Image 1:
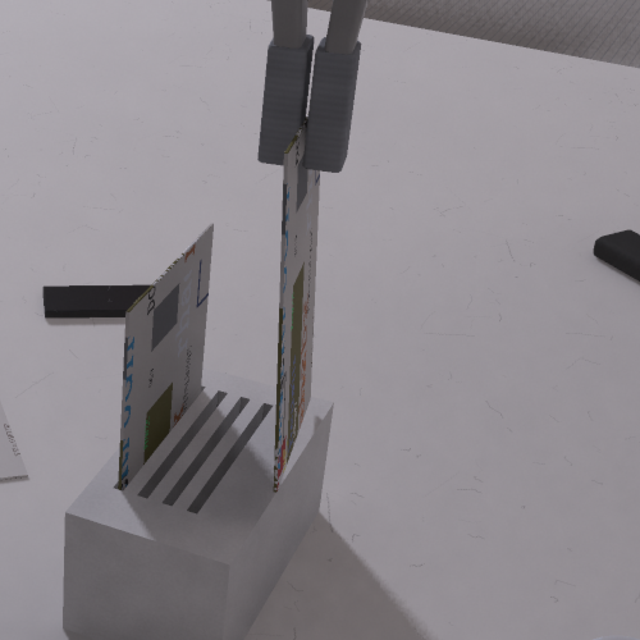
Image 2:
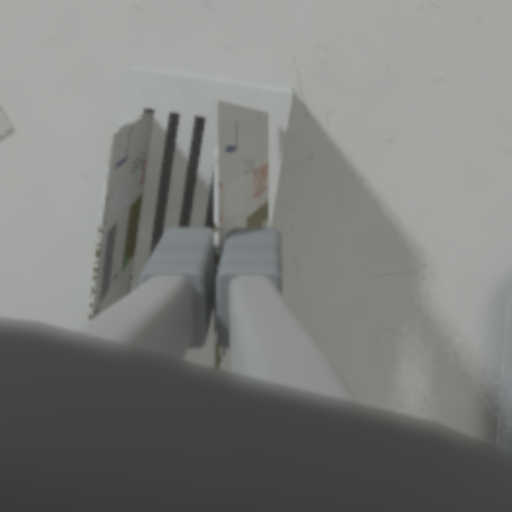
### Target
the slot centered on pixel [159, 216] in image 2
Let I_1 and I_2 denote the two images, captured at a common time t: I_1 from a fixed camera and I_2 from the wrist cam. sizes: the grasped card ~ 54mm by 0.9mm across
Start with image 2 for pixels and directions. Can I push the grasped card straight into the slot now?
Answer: Not yet. Swing the grasped card's back end 5° right and 6° down in the image, pivoting on its tip. Twist it 9° clockwise, as seen from its back end. Shift the grasped card 28.5 mm left and 0.7 mm down in the image. Then slide it straight in.
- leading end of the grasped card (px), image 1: (293, 443)
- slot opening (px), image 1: (184, 441)
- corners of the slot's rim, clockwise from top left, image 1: (218, 390), (228, 393), (147, 498), (137, 495)
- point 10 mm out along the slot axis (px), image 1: (187, 410)
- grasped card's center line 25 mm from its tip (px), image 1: (296, 355)
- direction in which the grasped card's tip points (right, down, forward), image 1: [0.03, 0.91, 0.42]
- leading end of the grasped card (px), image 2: (266, 217)
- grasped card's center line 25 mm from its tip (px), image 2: (256, 228)
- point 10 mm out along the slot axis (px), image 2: (154, 224)
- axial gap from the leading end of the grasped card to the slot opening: 5.3 mm
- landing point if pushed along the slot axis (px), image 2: (267, 213)
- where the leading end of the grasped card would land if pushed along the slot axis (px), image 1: (291, 459)
